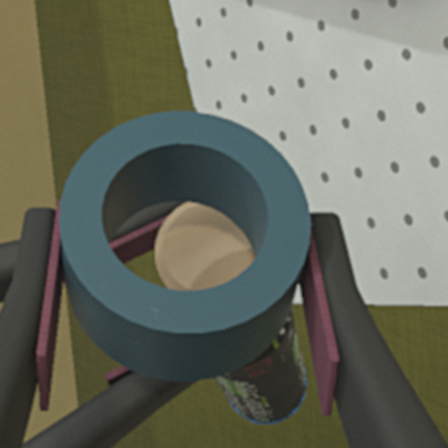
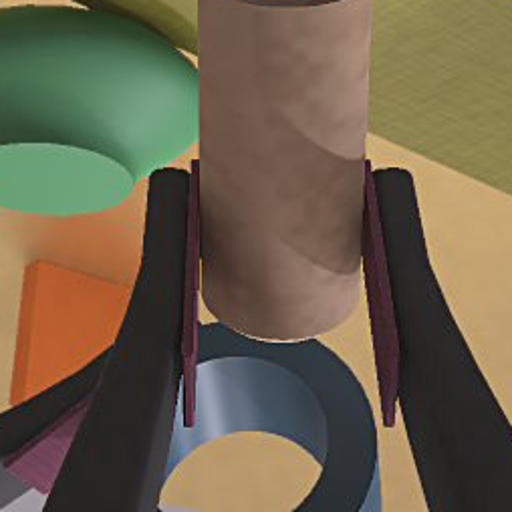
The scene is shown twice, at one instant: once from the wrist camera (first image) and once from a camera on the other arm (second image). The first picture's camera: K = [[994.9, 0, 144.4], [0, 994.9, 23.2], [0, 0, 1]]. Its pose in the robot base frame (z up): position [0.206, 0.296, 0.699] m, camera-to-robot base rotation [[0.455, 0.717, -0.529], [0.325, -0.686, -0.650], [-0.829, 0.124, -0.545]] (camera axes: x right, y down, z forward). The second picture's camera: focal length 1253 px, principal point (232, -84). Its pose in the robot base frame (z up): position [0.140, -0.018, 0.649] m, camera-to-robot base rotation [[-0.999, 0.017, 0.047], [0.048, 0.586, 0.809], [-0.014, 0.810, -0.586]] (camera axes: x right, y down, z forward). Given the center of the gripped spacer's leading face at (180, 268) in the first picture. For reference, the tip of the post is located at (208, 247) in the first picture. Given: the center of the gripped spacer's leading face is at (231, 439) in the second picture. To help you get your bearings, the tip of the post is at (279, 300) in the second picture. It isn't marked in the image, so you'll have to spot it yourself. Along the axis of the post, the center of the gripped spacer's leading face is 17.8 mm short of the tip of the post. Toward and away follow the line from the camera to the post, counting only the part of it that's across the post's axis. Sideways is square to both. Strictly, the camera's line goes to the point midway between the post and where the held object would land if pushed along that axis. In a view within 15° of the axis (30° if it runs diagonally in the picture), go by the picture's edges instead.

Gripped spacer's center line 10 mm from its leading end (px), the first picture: (182, 239)
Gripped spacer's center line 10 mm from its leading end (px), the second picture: (239, 481)
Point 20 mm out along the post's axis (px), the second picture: (277, 418)
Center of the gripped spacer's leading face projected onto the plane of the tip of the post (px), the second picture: (231, 330)
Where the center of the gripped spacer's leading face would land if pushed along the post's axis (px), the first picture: (194, 293)
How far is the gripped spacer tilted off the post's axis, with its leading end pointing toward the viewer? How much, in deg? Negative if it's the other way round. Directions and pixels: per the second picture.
15
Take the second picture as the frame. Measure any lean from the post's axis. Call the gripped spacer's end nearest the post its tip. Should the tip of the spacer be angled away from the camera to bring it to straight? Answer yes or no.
yes
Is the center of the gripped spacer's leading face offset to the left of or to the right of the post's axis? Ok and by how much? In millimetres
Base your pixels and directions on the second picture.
6.4 mm left
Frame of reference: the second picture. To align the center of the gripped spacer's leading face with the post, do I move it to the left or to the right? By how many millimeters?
6.4 mm right
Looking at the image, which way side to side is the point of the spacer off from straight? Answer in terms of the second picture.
Left
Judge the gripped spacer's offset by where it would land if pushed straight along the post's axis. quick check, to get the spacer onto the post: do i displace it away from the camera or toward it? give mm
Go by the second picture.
away from the camera, 6.5 mm
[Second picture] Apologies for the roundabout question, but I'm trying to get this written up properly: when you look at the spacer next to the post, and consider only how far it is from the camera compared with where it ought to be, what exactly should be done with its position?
Move it farther from the camera
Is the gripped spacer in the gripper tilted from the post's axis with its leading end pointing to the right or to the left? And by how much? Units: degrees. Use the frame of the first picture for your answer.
14° left
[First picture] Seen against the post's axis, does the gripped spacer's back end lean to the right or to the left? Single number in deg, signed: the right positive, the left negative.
14
